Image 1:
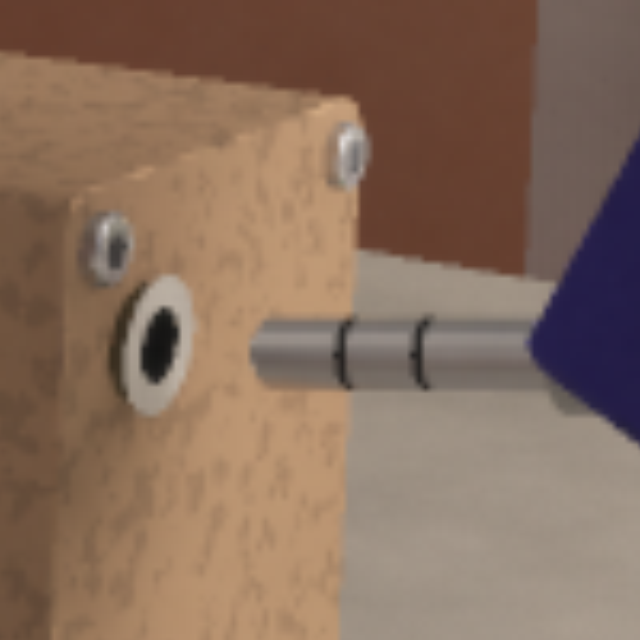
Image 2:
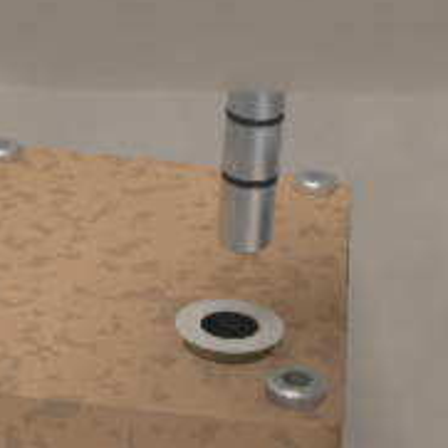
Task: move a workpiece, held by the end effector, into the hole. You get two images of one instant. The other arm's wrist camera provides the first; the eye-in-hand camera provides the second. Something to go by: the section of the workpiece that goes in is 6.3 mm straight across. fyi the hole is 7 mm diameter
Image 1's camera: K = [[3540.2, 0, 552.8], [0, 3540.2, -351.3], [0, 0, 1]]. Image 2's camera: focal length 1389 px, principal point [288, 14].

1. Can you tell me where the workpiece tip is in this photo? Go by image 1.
[261, 352]
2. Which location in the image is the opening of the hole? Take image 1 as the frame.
[159, 345]
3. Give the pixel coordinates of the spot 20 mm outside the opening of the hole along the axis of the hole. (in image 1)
[357, 377]
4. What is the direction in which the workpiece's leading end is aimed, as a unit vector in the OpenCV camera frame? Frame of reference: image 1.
[-0.91, 0.07, 0.40]
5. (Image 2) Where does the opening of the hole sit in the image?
[229, 325]
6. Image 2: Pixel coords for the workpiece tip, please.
[243, 243]
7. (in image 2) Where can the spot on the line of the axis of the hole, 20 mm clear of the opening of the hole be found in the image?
[243, 163]
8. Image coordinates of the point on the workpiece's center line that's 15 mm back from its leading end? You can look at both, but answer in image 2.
[253, 126]
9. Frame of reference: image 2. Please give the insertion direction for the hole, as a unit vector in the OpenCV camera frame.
[-0.09, 0.96, 0.26]
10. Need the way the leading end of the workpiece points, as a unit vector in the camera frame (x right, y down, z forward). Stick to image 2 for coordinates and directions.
[-0.09, 0.92, 0.39]
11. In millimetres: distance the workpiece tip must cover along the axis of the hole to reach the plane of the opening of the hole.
10.8 mm
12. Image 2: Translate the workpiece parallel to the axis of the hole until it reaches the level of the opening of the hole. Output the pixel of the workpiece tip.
[236, 330]
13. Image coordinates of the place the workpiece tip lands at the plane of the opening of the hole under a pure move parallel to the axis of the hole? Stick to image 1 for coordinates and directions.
[155, 335]
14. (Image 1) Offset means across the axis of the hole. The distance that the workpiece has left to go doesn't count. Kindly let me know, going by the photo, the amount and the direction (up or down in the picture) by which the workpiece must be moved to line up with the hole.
Down, 0.8 mm
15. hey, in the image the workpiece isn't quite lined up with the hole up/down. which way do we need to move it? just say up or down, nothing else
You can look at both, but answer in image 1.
down
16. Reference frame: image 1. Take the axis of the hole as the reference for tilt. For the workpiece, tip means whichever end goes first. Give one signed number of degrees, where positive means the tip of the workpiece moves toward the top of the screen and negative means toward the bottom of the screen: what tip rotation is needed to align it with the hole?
8
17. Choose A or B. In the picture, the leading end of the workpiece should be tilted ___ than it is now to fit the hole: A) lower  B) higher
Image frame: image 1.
B
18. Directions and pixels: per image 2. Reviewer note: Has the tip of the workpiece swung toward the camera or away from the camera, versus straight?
The tip has swung 8° away from the camera.
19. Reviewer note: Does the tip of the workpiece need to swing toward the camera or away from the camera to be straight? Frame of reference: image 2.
The tip needs to swing 8° toward the camera.
